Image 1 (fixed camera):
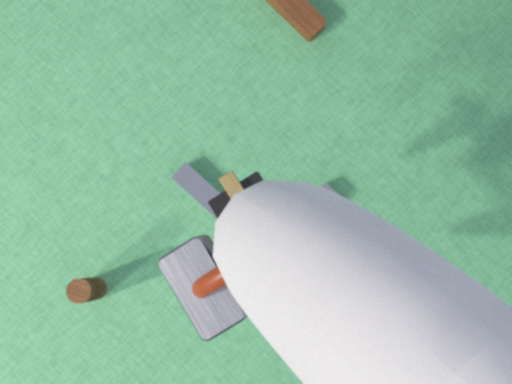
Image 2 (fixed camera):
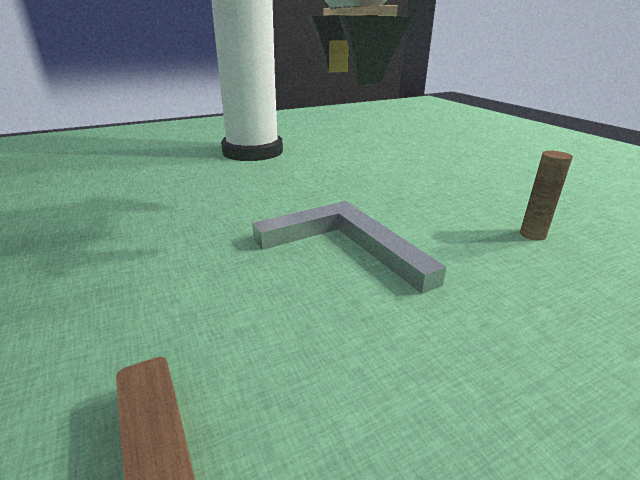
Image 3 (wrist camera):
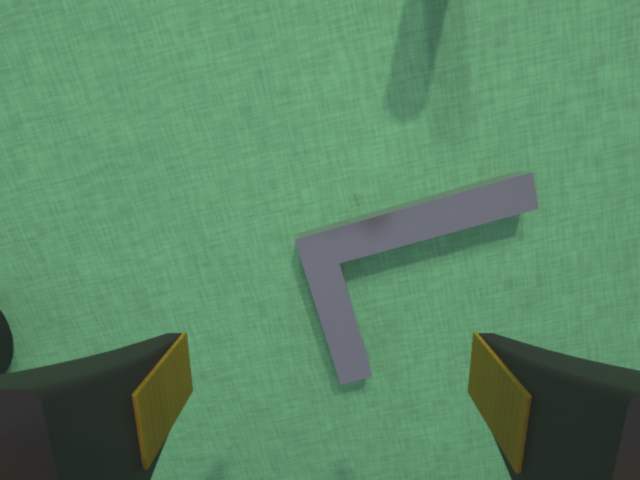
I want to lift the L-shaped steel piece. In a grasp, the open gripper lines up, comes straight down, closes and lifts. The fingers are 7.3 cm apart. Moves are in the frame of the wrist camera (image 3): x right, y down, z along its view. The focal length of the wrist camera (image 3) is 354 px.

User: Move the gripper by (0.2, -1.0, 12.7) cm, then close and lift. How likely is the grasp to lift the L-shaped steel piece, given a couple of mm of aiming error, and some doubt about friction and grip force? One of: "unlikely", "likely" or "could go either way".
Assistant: could go either way
